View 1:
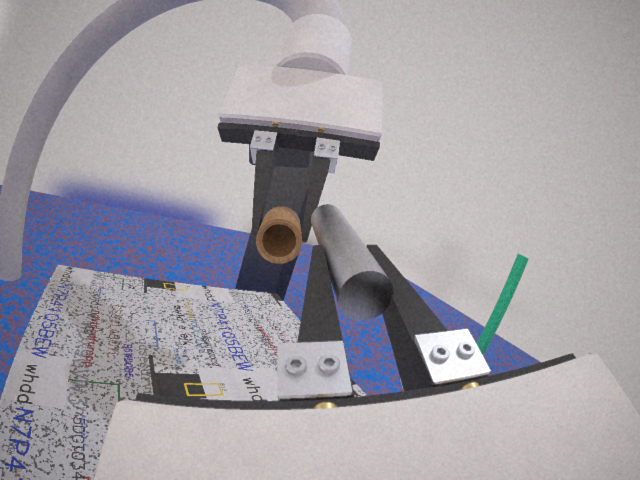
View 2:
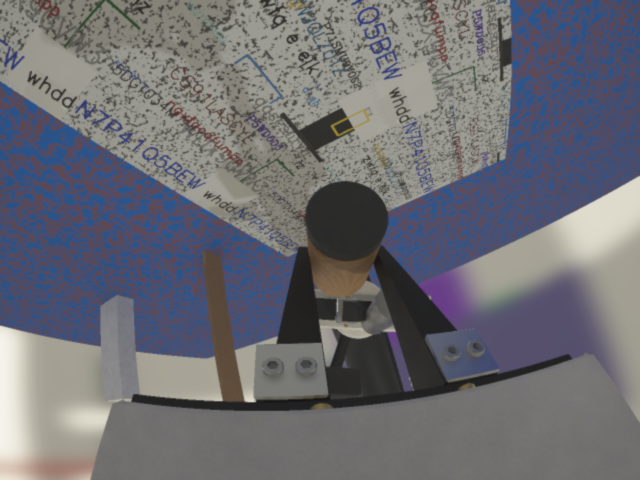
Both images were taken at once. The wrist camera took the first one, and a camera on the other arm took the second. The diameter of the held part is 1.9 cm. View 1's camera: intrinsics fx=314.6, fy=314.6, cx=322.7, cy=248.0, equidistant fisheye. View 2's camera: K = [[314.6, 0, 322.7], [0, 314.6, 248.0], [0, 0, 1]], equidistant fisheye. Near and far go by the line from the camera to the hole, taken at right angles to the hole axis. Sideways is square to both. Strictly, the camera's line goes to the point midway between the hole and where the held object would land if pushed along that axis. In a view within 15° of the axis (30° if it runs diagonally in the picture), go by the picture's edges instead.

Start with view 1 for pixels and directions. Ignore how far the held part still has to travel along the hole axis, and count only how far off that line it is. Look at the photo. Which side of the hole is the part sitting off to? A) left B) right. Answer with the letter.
B
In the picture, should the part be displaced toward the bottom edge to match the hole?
Yes
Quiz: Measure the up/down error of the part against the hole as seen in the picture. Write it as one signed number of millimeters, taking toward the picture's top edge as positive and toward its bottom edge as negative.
+13 mm
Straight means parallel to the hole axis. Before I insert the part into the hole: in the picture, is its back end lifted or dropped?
Dropped
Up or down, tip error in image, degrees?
Up 4°
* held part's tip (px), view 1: x=326, y=219
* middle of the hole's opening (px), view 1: x=279, y=241
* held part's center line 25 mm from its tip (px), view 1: x=333, y=233
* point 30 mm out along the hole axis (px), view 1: x=276, y=257
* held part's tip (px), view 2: x=395, y=301
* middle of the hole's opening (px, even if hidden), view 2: x=339, y=269
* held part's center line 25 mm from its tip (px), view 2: x=387, y=309
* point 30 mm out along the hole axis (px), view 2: x=336, y=287
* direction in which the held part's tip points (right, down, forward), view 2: [-0.04, -0.34, -0.94]
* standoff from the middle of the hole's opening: 3 mm
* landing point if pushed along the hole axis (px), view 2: x=396, y=299
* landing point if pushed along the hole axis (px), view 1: x=326, y=218
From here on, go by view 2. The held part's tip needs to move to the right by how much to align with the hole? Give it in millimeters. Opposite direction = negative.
-32
